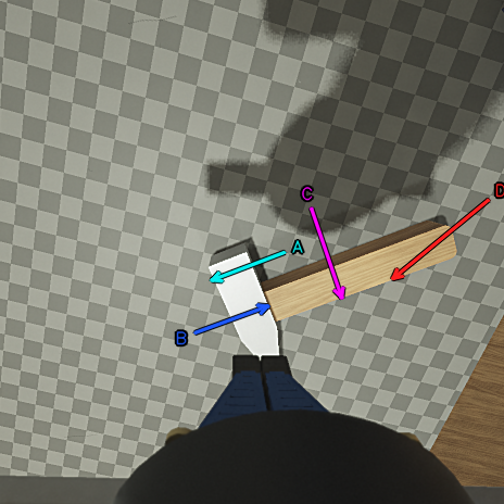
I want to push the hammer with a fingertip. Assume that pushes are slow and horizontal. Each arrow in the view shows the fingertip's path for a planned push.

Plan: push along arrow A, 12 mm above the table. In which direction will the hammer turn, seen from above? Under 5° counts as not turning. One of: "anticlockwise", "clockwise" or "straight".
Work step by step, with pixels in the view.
The push goes from (284, 252) to (212, 280).
In the view, it goes mostly left.
The center of mass is at (257, 302).
The push's line passes above the center of mass.
Pushing left, above the center of mass, turns it counterclockwise.
Answer: anticlockwise
